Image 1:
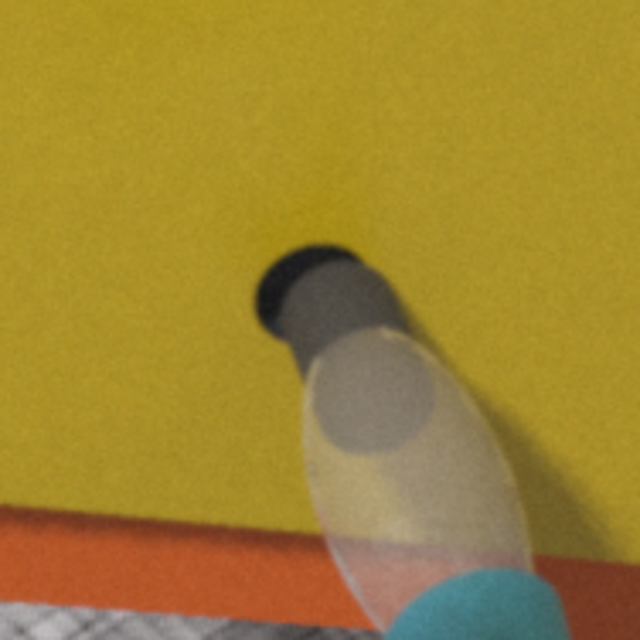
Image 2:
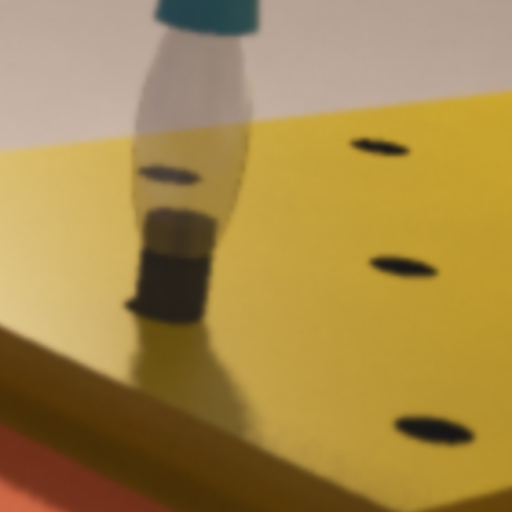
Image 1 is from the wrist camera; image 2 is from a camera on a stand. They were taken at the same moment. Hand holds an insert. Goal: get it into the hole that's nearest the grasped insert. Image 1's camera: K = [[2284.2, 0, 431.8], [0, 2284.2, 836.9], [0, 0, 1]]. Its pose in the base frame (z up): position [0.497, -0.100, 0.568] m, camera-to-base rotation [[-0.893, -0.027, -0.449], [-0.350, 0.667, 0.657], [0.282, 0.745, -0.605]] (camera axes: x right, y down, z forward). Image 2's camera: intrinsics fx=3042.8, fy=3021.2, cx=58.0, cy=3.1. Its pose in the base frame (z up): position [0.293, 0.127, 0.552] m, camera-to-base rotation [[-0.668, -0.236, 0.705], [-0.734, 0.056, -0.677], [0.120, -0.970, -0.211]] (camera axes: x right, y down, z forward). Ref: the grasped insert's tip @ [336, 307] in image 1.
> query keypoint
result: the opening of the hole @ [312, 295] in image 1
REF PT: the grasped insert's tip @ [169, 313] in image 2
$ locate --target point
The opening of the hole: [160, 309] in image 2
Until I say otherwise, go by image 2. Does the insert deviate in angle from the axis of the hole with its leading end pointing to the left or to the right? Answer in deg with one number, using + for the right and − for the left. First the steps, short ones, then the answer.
Leading end at [169, 313]
20 mm back along its center line: [200, 70]
If it were straight, that would be at [201, 70]
The difference has a component of 1.7 px to the left
At about 12.88 px/mm, that's 1.7 / 12.88 = 0.1 mm
Its rear end leans asin(0.1 / 20) = 0° that way
Final answer: 0

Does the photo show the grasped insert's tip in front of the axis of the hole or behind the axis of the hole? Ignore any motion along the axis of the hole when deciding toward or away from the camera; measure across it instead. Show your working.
Image 2: leading end at [169, 313], hole at [160, 309]
Image 1: leading end at [336, 307], hole at [312, 295]
Let g be the gap along the axis, d the offset away from image 2's camera, and s the offset to the right in image 2
s ≈ 0.7 mm
In image 2 it looks -0.2 mm out along the axis: 0.95 g + 0.3 d = -0.2
In image 1 it looks 1.0 mm out along the axis: 0.63 g - 0.77 d - 0.08 s = 1.0
Solving: g = 0.2 mm, d = -1.2 mm
Final answer: In front

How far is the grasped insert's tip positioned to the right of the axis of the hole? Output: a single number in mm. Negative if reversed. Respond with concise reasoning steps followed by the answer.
Leading end at [169, 313], hole at [160, 309]
Gap along the axis ≈ 0.2 mm
Pushed straight in, it lands at [168, 315]
Its miss has a component of 9.1 px to the right
Scale that way ≈ 12.62 px/mm
Offset = 9.1 / 12.62 = 0.7 mm
Final answer: +0.7
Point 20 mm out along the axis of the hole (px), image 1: [426, 567]
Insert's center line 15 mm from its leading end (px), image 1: [418, 505]
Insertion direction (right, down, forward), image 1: [-0.28, -0.74, 0.61]
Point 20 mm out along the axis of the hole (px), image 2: [192, 68]
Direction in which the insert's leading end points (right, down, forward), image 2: [-0.11, 0.97, 0.21]
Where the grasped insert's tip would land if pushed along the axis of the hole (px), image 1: [335, 305]
